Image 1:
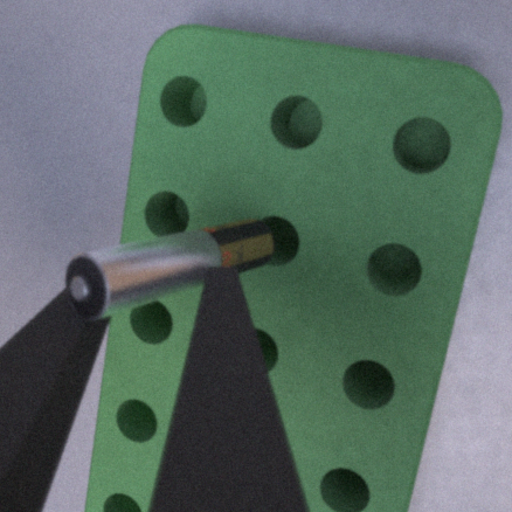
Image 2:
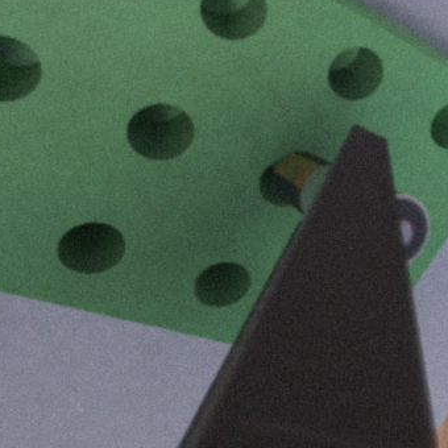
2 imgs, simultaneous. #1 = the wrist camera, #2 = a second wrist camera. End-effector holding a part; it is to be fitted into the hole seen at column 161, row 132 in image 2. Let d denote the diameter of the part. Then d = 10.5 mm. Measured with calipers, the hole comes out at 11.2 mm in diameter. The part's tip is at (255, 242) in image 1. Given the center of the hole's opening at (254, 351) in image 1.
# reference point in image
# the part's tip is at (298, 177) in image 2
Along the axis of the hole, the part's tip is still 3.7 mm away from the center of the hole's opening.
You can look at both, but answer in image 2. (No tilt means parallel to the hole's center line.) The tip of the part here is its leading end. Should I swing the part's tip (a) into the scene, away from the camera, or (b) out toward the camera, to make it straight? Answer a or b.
b
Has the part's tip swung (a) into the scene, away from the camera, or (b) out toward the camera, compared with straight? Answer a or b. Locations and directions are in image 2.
a
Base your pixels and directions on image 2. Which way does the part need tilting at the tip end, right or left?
Right
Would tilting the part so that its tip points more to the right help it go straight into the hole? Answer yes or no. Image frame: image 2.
yes
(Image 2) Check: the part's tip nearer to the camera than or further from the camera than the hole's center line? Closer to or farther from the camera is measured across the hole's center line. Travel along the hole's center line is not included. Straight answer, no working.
further
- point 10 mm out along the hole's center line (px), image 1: (240, 369)
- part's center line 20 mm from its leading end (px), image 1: (191, 259)
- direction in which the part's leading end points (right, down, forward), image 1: [0.58, -0.10, 0.81]
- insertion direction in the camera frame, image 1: [0.28, -0.13, 0.95]
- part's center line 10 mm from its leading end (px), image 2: (315, 186)
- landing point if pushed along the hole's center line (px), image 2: (294, 168)
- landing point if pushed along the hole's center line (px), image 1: (260, 239)
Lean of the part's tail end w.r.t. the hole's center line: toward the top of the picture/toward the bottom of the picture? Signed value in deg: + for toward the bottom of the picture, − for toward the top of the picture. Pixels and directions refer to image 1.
-0.2
